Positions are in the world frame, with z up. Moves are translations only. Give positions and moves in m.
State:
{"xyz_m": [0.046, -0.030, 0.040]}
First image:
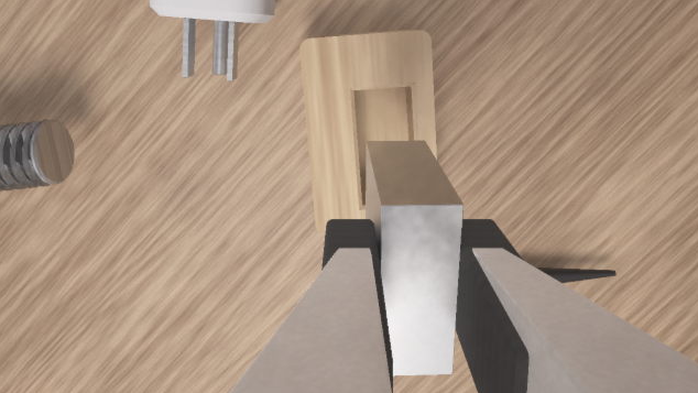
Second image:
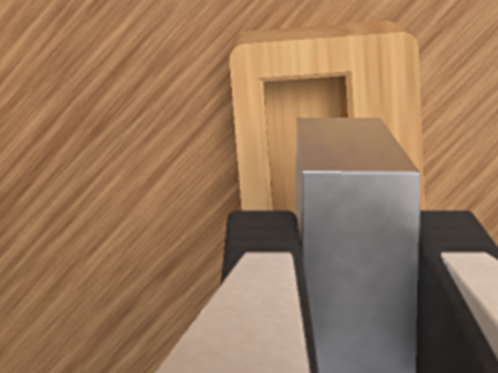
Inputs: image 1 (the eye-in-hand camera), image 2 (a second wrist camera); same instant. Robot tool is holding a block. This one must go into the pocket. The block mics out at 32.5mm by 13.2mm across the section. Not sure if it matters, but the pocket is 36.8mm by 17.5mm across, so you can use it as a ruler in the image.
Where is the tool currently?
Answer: [0.046, -0.030, 0.040]
